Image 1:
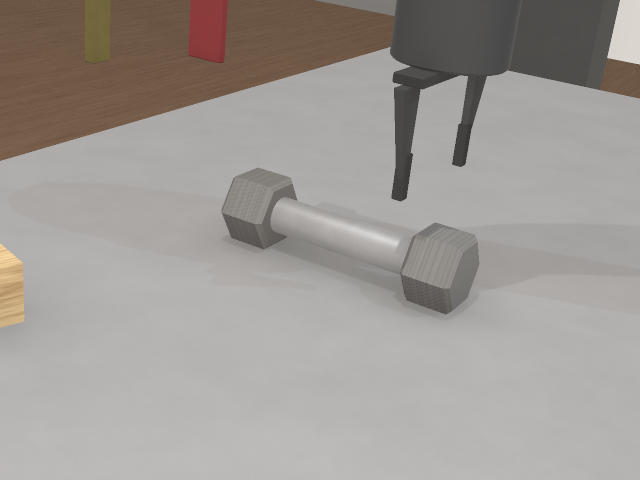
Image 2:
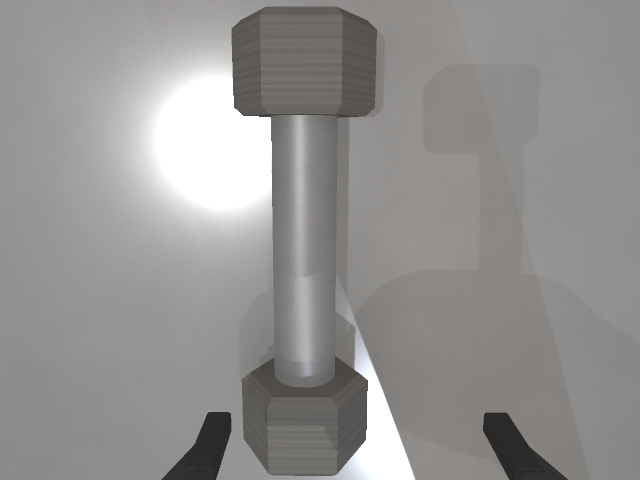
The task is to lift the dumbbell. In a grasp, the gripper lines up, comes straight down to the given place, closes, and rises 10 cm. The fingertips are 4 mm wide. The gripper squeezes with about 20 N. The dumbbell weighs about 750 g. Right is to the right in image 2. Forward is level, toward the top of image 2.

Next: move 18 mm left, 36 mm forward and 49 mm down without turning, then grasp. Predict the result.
It's held firmly, and lifts cleanly.

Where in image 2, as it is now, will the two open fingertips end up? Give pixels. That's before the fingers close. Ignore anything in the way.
[205, 269] and [405, 268]

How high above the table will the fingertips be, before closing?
19 mm
